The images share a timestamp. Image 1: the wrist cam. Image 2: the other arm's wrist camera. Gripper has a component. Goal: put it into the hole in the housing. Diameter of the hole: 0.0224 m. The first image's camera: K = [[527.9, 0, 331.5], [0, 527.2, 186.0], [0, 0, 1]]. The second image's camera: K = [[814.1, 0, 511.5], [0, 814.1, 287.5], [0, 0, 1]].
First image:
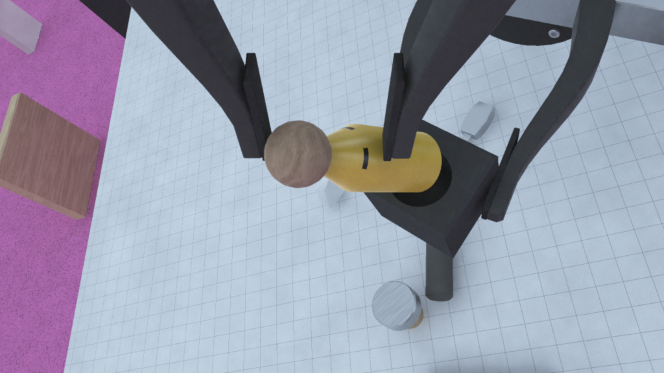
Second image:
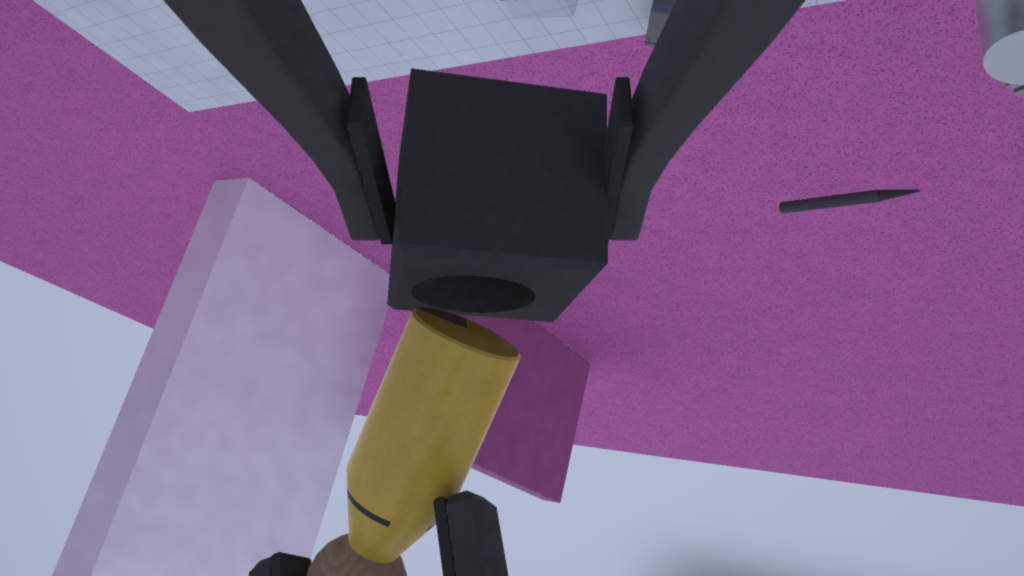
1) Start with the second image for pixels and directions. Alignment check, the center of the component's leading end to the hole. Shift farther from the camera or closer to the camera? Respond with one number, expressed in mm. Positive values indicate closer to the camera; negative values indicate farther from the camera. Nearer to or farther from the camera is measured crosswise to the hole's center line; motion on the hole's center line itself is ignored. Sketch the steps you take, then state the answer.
The second image: leading end at [467, 331], hole at [473, 295]
The first image: leading end at [417, 162], hole at [419, 176]
Let g be the gap along the axis, d the offset away from the second image's camera, and s the offset to the right in the second image
s ≈ -0.7 mm
In the second image it looks 6.3 mm out along the axis: 0.96 g + 0.3 d = 6.3
In the first image it looks 4.7 mm out along the axis: 0.37 g - 0.64 d - 0.67 s = 4.7
Solving: g = 7.3 mm, d = -2.4 mm
=> -2.4

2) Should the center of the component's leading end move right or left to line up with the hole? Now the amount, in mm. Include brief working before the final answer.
Leading end at [467, 331], hole at [473, 295]
Gap along the axis ≈ 7.3 mm
Pushed straight in, it lands at [469, 291]
Its miss has a component of 4.0 px left
Scale that way ≈ 5.61 px/mm
Offset = 4.0 / 5.61 = 0.7 mm
=> right, 0.7 mm

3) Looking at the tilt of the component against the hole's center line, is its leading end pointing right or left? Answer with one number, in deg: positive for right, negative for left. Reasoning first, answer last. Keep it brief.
Leading end at [467, 331]
30 mm back along its center line: [402, 481]
If it were straight, that would be at [459, 509]
The difference has a component of 61.5 px left
At about 5.85 px/mm, that's 61.5 / 5.85 = 10.5 mm
Its back end leans asin(10.5 / 30) = 20° that way, so its leading end points right
=> +20

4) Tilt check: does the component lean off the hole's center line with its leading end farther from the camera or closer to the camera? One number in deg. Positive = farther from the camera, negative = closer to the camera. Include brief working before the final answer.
If it were straight, the component would be seen about 75° from end-on
It's seen about 102° from end-on
Its back end leans 102 - 75 = 27° farther from the camera, so its leading end points closer to the camera
=> -27
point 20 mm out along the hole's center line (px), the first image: [410, 154]
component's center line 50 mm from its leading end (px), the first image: [303, 154]
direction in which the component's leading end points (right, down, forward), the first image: [0.74, 0.01, 0.68]
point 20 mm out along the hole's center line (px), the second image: [468, 406]
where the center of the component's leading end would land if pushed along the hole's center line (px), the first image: [420, 169]
